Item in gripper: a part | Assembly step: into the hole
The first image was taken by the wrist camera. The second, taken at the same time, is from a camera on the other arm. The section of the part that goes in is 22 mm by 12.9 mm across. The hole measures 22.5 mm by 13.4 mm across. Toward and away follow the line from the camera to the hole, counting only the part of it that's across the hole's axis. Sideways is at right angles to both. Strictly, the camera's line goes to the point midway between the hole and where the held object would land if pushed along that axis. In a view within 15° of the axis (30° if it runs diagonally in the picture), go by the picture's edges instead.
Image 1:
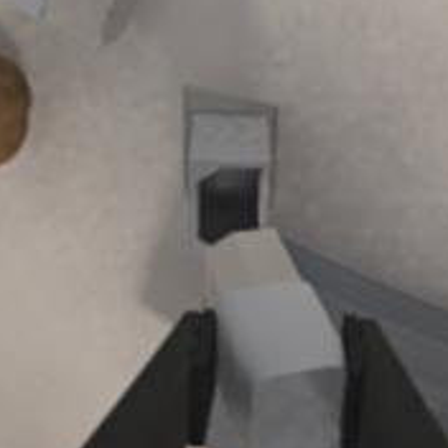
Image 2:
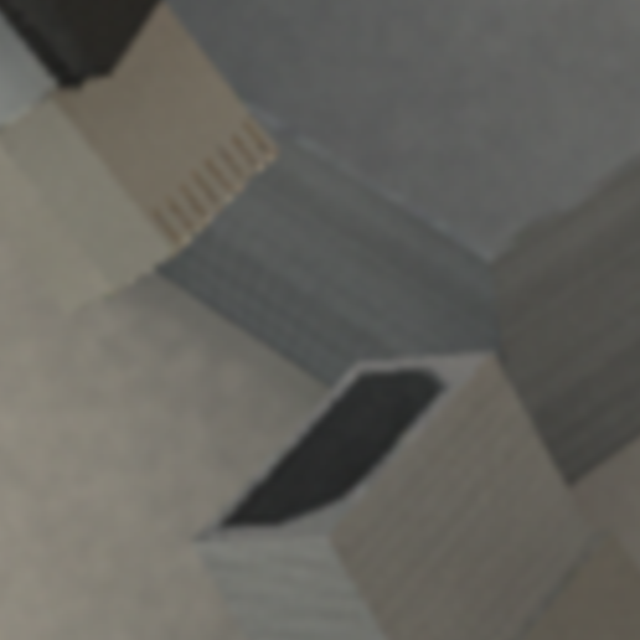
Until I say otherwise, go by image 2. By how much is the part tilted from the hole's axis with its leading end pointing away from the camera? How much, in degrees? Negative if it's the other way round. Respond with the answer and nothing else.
-11
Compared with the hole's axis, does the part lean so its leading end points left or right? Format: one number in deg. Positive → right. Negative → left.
8
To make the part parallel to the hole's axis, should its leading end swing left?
Yes
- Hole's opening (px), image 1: (228, 211)
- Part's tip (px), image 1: (238, 277)
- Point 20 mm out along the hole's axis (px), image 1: (227, 266)
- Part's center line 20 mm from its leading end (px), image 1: (267, 345)
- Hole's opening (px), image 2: (343, 445)
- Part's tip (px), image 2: (186, 223)
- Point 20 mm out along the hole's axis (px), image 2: (238, 262)
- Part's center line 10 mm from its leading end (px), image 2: (114, 132)
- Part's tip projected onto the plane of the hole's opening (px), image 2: (319, 455)
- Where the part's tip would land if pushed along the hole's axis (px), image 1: (238, 206)
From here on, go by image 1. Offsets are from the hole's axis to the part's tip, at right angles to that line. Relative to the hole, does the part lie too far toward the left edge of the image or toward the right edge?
It lies too far toward the right edge.
